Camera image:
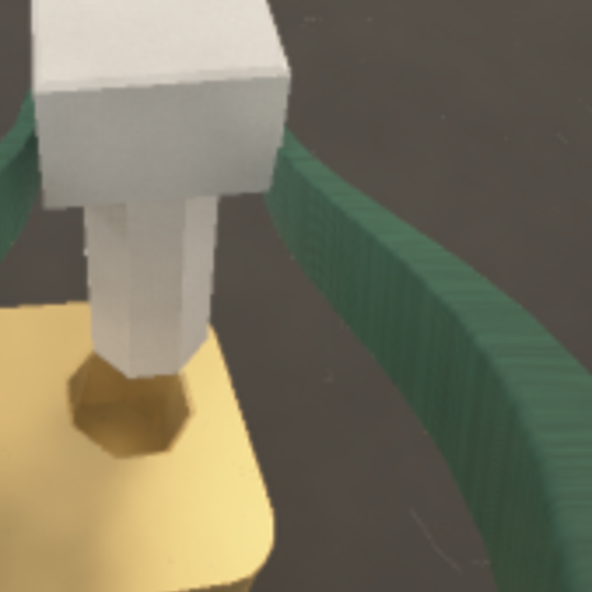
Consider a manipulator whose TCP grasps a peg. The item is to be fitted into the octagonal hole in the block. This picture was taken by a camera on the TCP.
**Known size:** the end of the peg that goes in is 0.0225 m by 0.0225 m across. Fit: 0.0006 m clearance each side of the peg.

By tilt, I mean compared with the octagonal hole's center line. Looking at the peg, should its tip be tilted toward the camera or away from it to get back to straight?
toward

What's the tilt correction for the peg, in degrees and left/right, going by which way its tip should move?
10° left

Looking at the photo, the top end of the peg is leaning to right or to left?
left

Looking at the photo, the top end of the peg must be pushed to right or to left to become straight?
right

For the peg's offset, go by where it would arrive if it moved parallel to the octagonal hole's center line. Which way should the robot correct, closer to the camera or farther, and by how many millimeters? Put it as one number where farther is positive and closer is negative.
-6.4 mm

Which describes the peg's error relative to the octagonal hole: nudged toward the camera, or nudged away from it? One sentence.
It's nudged away from the camera.

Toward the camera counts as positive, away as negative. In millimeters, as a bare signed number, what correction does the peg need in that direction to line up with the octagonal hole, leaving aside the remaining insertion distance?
6.4
